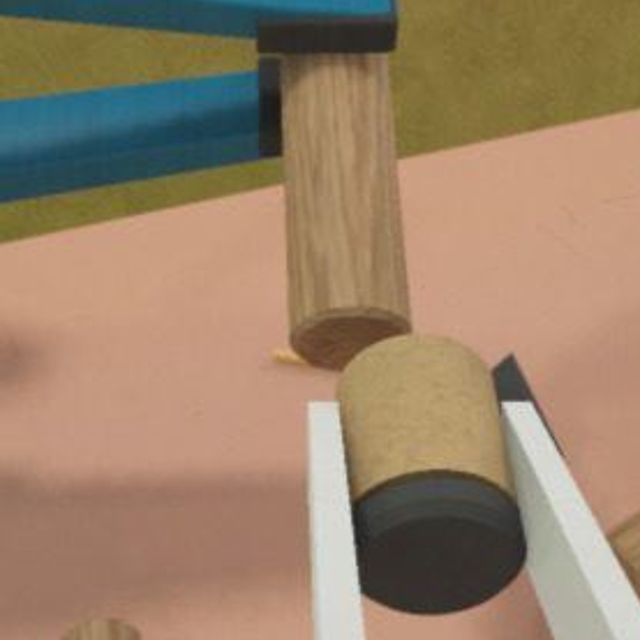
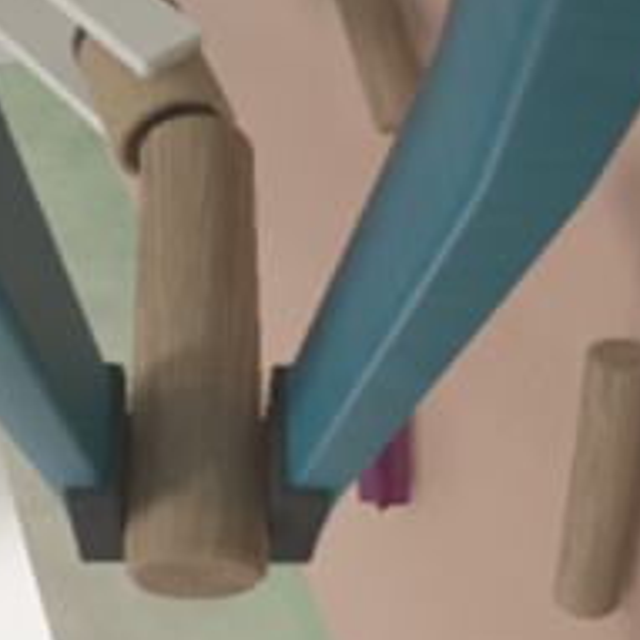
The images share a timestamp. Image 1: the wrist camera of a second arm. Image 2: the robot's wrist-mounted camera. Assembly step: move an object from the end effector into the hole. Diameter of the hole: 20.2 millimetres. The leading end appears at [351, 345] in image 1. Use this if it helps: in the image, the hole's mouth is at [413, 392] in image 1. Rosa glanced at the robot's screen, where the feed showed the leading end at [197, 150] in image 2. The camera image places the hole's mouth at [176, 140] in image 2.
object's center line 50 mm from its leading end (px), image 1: [336, 106]
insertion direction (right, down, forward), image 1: [0.00, 0.67, -0.74]
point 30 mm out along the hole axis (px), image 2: [231, 262]
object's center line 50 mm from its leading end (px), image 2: [197, 397]
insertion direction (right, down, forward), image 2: [-0.33, -0.86, 0.39]
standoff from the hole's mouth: 11.0 mm
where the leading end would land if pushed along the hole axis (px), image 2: [177, 107]
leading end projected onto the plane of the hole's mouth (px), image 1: [354, 392]
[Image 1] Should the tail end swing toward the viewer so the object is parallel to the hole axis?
no
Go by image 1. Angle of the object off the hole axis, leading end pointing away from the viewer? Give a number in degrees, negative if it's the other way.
+19
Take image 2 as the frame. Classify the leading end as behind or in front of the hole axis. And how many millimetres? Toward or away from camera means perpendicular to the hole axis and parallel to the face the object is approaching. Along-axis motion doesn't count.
in front, 8.5 mm
